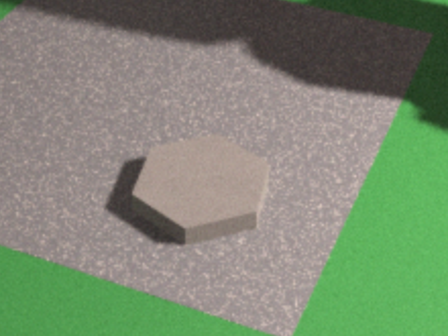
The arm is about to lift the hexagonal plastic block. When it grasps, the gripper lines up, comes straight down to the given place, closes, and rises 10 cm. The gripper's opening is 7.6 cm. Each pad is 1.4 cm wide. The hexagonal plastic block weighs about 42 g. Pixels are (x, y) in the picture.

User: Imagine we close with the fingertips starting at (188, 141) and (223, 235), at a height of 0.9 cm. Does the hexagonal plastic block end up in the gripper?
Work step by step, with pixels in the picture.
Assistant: Way in: clear.
The fingers overlap it by 0.4 cm from their tips.
Width at the pads: 6.6 cm
Once gripped, the pads press on it head-on.
Weight: about 42 g
Center of mass: (202, 186), 0.1 cm horizontally from the middle of where it's gripped
The pads can hold that.
Answer: Yes
